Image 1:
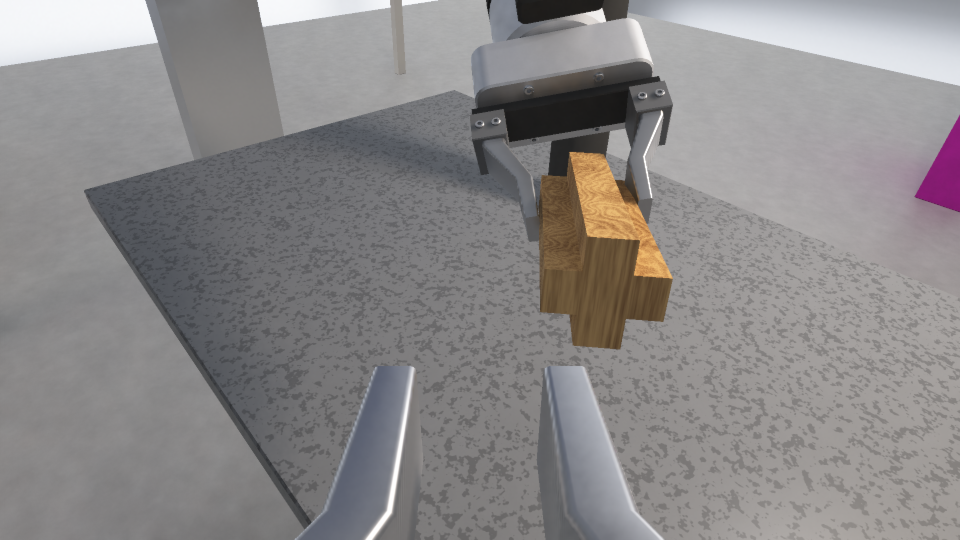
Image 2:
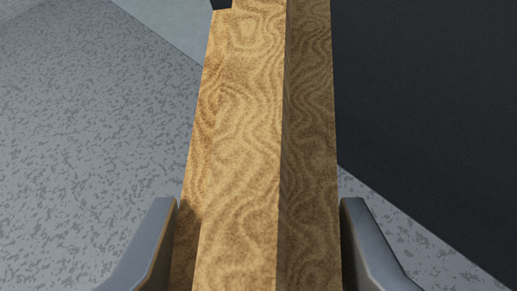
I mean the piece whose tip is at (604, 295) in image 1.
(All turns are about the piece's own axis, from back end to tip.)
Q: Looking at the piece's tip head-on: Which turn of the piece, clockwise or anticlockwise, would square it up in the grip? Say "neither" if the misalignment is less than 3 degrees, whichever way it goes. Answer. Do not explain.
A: Anticlockwise
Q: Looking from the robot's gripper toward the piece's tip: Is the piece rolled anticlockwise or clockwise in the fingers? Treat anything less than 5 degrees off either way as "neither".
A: Anticlockwise
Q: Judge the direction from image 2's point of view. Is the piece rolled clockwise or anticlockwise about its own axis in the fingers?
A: Anticlockwise
